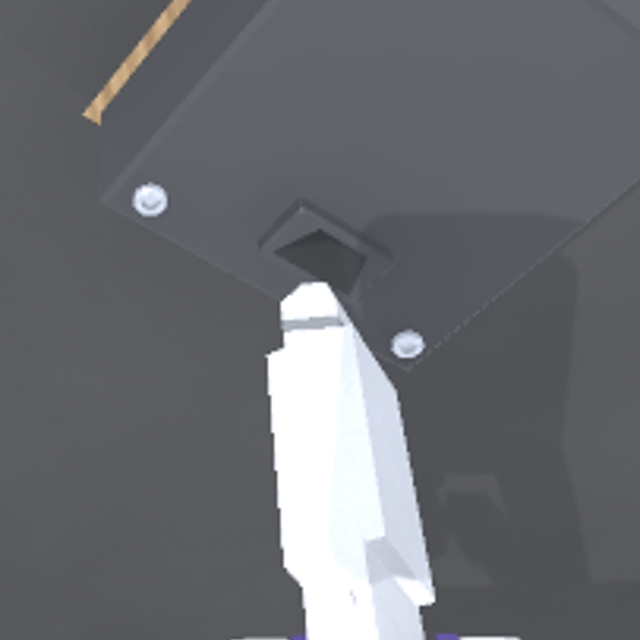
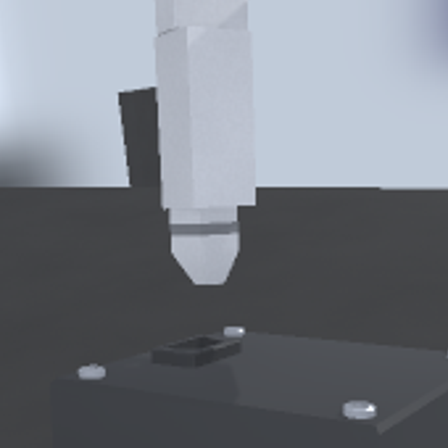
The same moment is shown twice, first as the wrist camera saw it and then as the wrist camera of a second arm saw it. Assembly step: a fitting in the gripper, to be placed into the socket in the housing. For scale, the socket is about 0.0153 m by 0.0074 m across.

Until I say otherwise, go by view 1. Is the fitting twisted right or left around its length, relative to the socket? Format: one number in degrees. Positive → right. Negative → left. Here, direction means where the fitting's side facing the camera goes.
24
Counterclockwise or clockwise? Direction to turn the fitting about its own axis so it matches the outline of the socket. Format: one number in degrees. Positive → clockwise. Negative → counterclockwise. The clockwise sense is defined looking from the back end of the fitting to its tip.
-24
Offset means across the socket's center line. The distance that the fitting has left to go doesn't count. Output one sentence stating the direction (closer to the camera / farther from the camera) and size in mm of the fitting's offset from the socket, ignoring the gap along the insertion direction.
The fitting is 3.8 mm closer to the camera.
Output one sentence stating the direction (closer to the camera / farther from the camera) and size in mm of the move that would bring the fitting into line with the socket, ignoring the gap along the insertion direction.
Move it 3.8 mm farther from the camera.
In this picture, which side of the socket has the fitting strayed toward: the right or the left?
It has strayed toward the left.
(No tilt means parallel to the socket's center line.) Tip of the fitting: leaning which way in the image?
Right
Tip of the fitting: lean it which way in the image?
Left
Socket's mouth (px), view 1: (327, 259)
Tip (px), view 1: (321, 294)
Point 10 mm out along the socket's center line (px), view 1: (335, 303)
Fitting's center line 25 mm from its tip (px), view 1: (340, 431)
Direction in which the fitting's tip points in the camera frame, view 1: [0.02, -0.69, 0.73]
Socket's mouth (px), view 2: (197, 343)
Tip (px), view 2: (212, 283)
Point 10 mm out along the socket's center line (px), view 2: (196, 294)
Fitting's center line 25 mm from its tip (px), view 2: (207, 155)
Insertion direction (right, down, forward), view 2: [0.01, 0.97, 0.24]
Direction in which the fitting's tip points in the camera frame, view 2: [0.04, 0.97, 0.22]
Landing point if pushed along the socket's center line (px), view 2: (212, 341)
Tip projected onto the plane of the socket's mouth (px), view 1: (312, 242)
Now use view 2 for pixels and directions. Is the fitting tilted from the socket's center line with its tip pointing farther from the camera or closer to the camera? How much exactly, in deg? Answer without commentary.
1 degree closer
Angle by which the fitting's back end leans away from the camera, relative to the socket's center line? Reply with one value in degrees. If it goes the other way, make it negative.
1
